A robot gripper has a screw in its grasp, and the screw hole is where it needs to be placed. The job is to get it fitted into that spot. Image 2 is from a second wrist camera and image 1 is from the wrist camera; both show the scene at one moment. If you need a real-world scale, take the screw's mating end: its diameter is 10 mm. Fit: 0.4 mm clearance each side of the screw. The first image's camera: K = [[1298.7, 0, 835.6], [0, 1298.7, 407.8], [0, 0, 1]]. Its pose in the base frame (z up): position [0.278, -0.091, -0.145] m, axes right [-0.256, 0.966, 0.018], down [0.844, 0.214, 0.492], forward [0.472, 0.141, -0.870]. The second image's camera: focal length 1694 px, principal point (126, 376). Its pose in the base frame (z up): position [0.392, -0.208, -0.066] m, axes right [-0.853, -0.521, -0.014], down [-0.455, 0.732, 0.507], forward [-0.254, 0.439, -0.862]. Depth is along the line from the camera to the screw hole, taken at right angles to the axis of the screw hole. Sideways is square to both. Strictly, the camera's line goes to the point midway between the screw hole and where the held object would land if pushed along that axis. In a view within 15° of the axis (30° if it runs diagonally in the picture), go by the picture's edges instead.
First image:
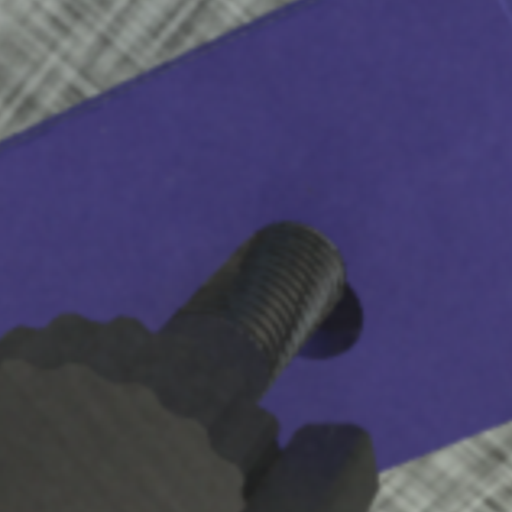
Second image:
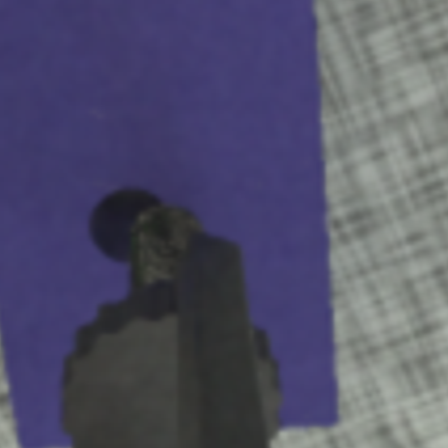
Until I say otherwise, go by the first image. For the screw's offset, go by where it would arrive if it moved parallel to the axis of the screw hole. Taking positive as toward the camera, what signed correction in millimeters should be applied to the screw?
-3.6 mm

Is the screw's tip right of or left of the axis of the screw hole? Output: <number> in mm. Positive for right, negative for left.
-3.5

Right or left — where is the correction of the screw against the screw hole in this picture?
Right

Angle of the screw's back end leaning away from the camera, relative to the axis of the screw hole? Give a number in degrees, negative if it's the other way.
0

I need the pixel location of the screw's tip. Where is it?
(297, 265)

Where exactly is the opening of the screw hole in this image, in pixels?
(308, 311)

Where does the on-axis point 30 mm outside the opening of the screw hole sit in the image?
(182, 471)

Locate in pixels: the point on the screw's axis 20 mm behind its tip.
(216, 359)

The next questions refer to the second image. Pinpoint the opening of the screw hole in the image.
(131, 226)

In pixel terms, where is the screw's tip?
(168, 237)

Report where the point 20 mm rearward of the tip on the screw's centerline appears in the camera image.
(169, 310)

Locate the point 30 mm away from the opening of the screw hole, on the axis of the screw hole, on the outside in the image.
(127, 340)

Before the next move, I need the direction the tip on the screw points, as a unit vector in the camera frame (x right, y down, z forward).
[0.01, -0.51, 0.86]

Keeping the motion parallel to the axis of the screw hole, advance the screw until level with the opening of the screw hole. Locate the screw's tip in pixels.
(168, 236)

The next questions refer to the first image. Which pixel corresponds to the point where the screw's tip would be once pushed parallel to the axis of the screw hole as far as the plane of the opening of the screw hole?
(297, 265)

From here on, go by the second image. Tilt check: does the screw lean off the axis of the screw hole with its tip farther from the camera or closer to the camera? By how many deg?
0°
